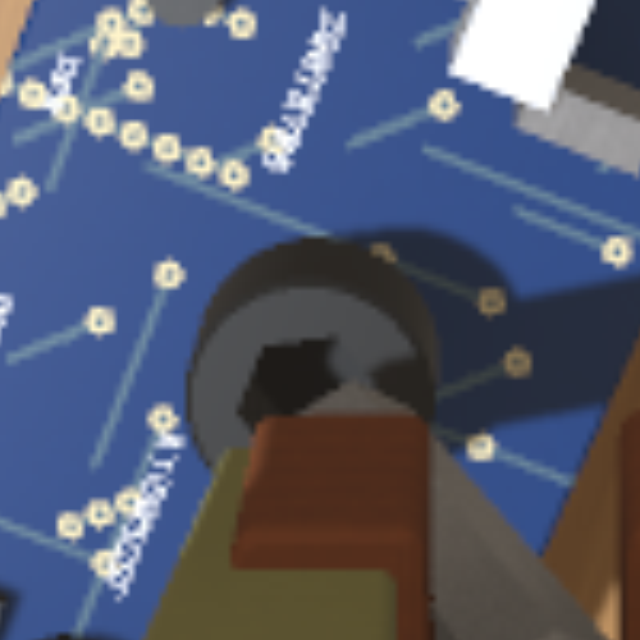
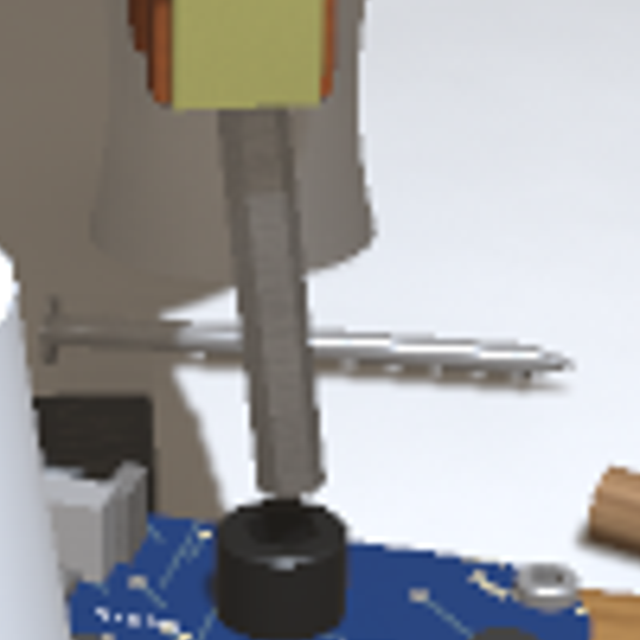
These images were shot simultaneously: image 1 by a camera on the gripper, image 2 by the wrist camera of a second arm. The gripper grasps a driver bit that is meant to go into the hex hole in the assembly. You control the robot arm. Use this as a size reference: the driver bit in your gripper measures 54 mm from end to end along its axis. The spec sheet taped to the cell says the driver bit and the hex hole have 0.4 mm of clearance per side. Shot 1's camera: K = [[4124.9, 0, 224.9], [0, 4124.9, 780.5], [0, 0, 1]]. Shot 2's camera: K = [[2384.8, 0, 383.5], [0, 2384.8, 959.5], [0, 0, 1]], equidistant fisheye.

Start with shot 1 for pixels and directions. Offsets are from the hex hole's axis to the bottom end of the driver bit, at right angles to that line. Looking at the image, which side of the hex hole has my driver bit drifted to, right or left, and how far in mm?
Right, 2.5 mm

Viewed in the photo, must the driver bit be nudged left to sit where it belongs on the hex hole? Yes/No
Yes

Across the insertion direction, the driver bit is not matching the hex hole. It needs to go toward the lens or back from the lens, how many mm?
Toward the lens, 0.9 mm.

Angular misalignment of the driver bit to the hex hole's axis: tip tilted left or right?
Left

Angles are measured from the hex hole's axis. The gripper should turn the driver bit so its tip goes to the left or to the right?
So the tip goes to the right.

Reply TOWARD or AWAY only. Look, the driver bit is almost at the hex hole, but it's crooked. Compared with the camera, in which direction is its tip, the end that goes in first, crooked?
AWAY

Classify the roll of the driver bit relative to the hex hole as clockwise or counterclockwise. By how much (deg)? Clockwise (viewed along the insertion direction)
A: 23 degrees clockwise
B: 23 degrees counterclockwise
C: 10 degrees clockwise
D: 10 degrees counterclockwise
B

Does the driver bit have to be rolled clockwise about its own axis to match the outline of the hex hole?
Yes
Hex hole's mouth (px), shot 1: (309, 402)
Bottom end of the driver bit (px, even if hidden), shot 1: (353, 442)
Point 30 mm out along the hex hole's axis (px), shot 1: (278, 588)
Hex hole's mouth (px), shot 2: (282, 528)
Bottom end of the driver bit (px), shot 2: (292, 490)
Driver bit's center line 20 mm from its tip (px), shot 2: (271, 291)
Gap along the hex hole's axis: 2.8 mm
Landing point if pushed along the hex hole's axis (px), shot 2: (291, 515)
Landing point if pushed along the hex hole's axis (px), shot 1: (355, 427)
